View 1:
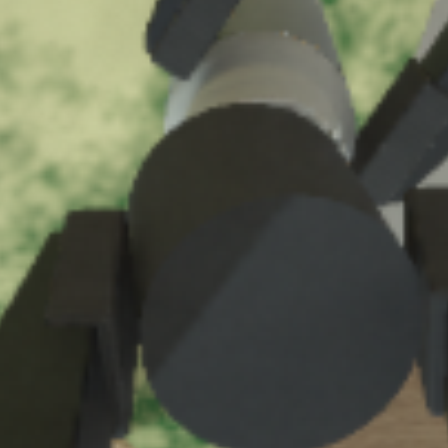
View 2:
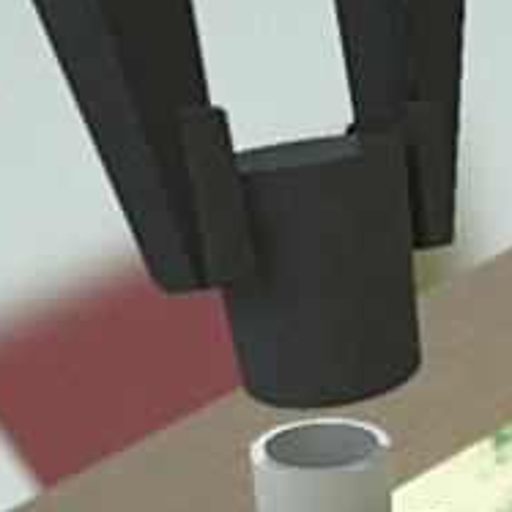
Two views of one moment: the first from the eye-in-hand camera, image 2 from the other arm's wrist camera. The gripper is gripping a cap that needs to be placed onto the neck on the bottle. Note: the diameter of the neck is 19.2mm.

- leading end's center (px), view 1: (243, 214)
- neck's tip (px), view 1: (264, 182)
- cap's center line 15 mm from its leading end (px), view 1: (265, 276)
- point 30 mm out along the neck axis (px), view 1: (272, 307)
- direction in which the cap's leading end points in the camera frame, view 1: [-0.17, -0.37, 0.91]
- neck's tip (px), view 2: (321, 443)
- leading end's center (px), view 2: (332, 371)
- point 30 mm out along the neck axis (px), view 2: (305, 202)
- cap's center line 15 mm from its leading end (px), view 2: (313, 252)
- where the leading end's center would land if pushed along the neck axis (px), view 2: (335, 439)
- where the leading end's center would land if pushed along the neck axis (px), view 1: (243, 181)
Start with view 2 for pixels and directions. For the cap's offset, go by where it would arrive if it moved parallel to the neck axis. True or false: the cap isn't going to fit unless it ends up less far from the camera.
True
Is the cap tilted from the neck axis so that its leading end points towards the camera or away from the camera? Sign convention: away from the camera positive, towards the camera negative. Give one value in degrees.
4
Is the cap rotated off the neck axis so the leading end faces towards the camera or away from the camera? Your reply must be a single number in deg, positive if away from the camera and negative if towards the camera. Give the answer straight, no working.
4
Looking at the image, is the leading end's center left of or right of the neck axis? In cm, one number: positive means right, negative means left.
0.20
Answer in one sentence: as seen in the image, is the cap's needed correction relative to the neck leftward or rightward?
Its needed correction is leftward.
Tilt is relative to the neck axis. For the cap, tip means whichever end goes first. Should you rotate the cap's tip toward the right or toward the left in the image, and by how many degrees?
Toward the left, 6°
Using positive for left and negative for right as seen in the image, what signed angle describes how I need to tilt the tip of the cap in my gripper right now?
6°
